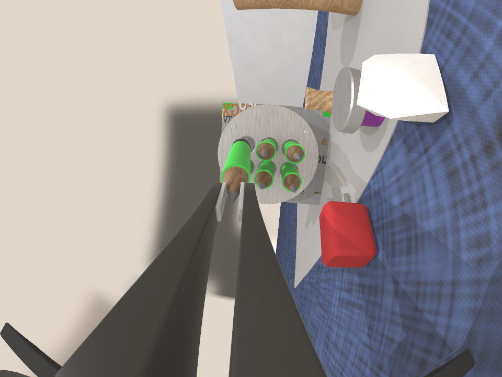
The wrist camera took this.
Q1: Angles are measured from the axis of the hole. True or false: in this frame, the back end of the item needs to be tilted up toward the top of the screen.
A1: True

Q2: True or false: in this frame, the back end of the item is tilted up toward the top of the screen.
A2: False

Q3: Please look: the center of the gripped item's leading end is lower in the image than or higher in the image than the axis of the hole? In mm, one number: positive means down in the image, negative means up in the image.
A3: 0.0

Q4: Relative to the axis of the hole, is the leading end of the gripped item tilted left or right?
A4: left

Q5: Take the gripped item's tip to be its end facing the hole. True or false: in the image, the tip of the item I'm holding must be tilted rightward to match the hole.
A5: True

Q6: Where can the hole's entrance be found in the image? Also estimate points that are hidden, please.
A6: (246, 145)

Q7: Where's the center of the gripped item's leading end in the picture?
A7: (241, 147)

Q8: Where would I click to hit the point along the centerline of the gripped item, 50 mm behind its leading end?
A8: (238, 163)

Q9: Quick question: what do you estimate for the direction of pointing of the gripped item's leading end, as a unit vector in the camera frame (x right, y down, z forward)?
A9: [0.00, -0.45, 0.89]

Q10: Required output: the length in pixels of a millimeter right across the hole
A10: 0.8

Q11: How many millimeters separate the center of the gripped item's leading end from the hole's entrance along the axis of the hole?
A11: Hard to tell when looking along the axis: roughly 30 to 55 mm. A look from the side would help.

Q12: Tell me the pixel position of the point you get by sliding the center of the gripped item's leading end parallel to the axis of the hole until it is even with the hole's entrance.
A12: (247, 145)
